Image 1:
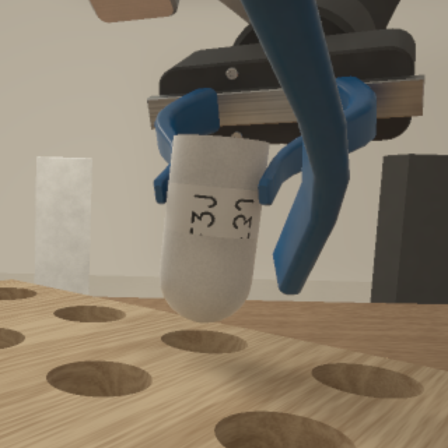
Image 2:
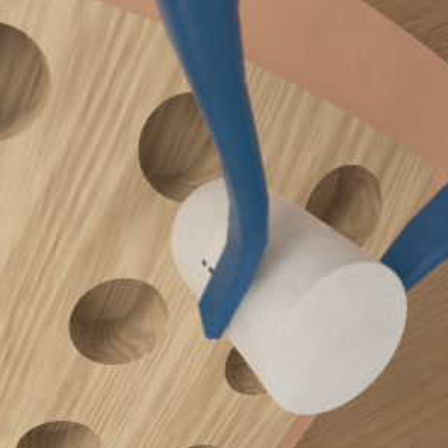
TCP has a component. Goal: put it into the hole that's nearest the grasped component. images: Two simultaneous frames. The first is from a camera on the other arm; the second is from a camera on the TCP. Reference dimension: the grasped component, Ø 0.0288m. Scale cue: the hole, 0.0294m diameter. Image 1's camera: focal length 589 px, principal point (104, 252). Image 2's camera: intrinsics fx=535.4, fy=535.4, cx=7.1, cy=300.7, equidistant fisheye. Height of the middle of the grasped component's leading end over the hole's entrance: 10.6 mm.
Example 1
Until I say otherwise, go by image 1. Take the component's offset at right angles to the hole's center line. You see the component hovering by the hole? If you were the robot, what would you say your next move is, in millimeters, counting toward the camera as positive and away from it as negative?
-15.1 mm
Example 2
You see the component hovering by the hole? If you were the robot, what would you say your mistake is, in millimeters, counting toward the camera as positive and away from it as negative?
+15.1 mm
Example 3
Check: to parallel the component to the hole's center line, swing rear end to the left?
yes
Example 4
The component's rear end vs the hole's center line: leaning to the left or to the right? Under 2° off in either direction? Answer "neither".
right
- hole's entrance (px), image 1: (203, 340)
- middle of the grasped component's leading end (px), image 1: (199, 320)
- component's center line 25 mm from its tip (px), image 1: (209, 242)
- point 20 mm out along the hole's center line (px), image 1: (206, 283)
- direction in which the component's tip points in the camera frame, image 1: [-0.09, 0.99, 0.13]
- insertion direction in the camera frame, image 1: [-0.03, 0.99, 0.13]
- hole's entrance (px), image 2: (193, 148)
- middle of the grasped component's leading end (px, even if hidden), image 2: (209, 219)
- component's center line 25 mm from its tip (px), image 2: (256, 261)
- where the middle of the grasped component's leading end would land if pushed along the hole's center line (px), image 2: (195, 204)
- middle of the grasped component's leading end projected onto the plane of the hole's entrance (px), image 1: (198, 353)
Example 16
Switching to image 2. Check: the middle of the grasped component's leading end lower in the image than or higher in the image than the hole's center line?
lower
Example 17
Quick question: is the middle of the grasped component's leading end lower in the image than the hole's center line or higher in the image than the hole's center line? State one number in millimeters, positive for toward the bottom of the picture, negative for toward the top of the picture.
+15.0
